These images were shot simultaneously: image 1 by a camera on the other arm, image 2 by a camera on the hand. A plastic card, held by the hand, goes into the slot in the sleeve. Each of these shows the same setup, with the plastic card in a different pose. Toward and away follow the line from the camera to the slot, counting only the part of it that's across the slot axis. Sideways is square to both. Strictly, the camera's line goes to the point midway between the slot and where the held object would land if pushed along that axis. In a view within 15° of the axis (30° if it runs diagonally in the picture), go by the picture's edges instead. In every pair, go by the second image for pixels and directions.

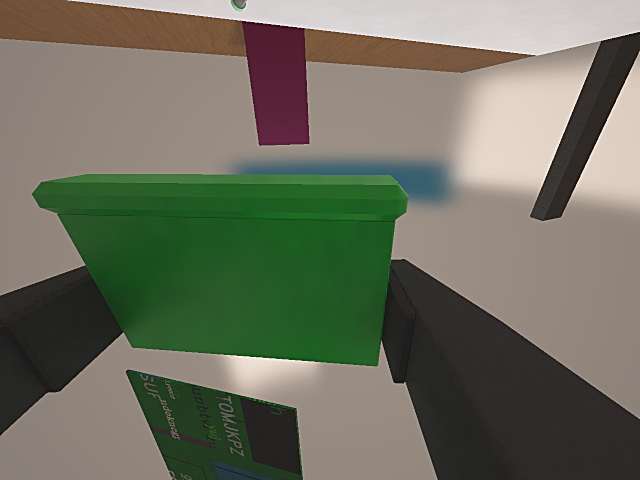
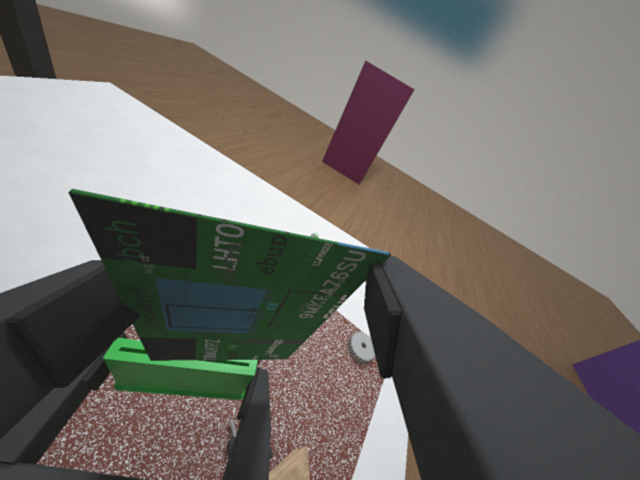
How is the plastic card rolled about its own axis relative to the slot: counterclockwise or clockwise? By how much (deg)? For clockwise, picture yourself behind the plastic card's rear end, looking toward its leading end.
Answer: counterclockwise, 7°

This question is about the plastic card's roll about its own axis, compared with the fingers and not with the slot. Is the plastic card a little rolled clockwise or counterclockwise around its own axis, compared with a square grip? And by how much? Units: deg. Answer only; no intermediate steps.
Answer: counterclockwise, 5°
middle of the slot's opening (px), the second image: (189, 357)
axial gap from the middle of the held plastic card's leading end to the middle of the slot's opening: 14.9 mm

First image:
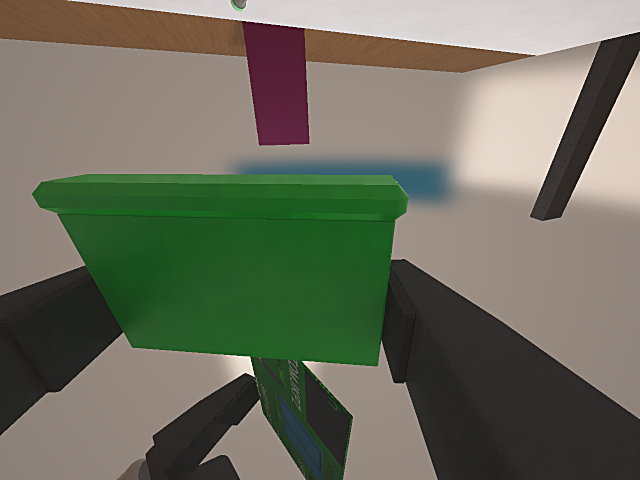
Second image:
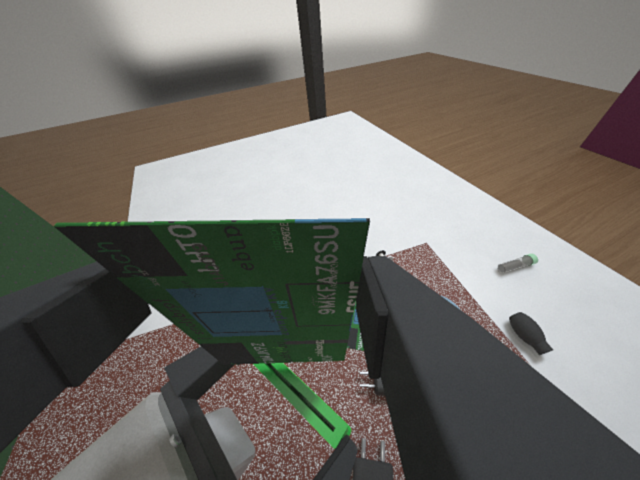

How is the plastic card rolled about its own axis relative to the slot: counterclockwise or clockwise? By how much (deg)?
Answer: counterclockwise, 40°

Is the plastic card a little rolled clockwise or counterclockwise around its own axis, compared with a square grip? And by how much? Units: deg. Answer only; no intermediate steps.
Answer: 0°
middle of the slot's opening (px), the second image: (285, 381)
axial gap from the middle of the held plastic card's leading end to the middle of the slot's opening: 4.7 mm

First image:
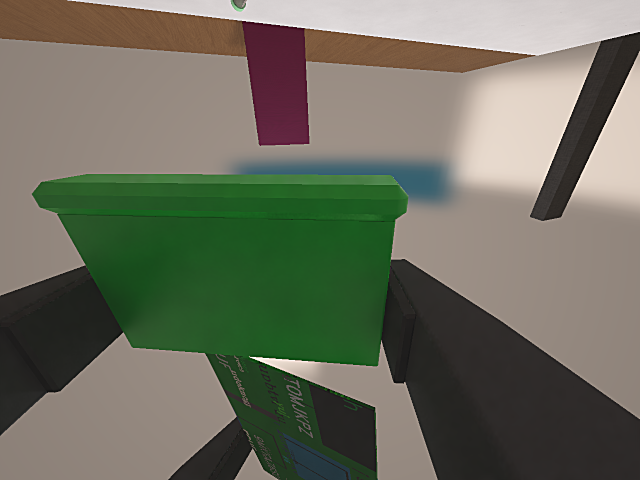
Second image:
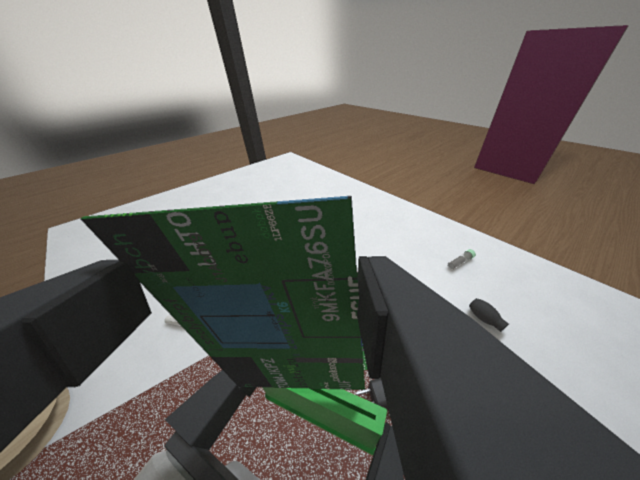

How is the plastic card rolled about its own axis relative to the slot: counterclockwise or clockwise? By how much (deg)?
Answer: counterclockwise, 19°

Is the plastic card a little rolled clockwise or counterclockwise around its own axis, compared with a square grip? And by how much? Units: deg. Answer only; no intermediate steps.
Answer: clockwise, 5°
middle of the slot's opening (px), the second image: (313, 388)
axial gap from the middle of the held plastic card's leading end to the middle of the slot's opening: 5.1 mm

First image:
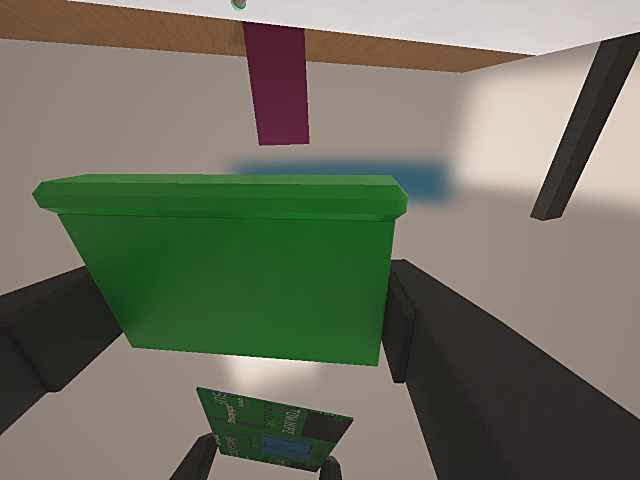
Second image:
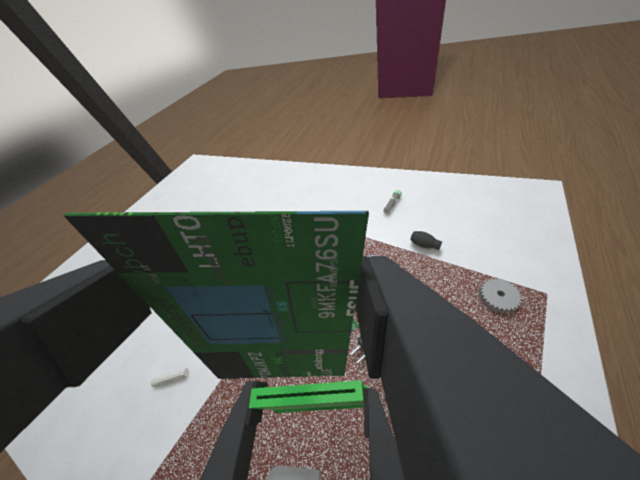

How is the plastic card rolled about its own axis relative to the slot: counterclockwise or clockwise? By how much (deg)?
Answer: 0°

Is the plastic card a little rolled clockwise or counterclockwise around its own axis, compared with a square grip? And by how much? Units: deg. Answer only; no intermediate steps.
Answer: 0°
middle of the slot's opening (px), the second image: (304, 394)
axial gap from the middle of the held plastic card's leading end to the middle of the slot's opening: 34.1 mm

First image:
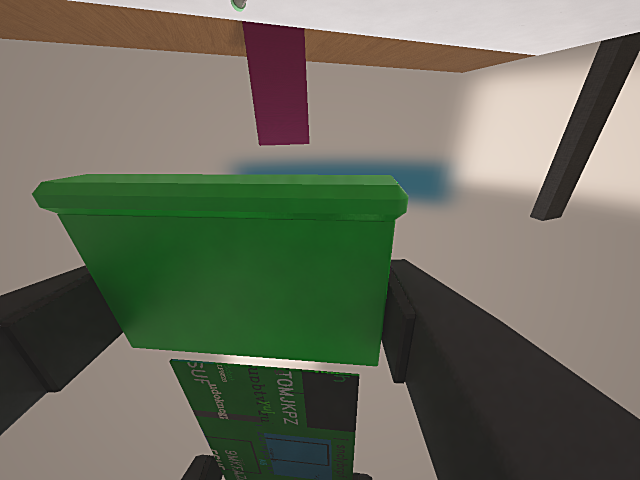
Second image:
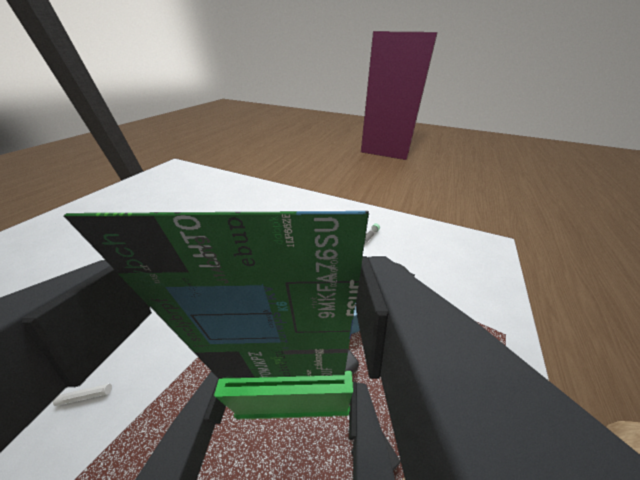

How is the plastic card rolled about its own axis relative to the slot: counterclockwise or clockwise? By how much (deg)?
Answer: 0°

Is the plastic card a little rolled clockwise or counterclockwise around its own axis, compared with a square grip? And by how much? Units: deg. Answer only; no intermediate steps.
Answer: 0°
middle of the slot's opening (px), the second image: (285, 383)
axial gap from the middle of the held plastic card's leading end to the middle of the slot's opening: 9.9 mm
